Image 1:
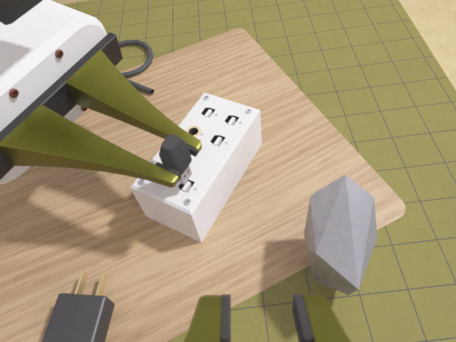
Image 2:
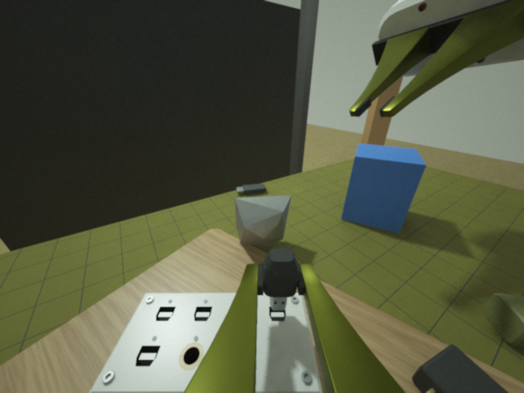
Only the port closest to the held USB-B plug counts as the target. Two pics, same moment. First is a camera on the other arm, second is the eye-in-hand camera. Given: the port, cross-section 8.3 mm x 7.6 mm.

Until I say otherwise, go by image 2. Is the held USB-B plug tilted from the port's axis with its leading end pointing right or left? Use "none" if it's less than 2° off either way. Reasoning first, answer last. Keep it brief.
Leading end at [278, 303]
30 mm back along its center line: [281, 257]
If it were straight, that would be at [280, 257]
The difference has a component of 0.4 px right
At about 2.45 px/mm, that's 0.4 / 2.45 = 0.2 mm
Its rear end leans asin(0.2 / 30) = 0° that way
So: none
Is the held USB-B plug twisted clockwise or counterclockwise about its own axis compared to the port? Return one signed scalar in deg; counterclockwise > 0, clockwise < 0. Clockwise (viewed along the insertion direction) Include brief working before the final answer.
Across its leading end, its midline runs from [269, 303] to [286, 303]
Matched to the port, that would run from [269, 303] to [286, 303]
So it's rolled about 0°
So: 0
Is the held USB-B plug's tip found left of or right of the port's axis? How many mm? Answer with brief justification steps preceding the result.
Leading end at [278, 303], port at [277, 313]
Gap along the axis ≈ 8.2 mm
Pushed straight in, it lands at [277, 313]
Its miss has a component of 0.0 px right
Scale that way ≈ 2.02 px/mm
Offset = 0.0 / 2.02 = 0.0 mm
So: 0.0 mm
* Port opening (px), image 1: [186, 185]
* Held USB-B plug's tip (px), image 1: [183, 177]
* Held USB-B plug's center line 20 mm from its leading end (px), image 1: [175, 155]
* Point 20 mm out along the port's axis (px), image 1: [178, 164]
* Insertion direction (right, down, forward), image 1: [0.10, 0.58, 0.81]
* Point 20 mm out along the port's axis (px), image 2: [279, 286]
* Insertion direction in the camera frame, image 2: [0.00, 0.88, 0.47]
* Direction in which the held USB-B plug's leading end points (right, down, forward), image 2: [-0.01, 0.88, 0.47]
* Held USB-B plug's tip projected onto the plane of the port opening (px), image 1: [185, 185]
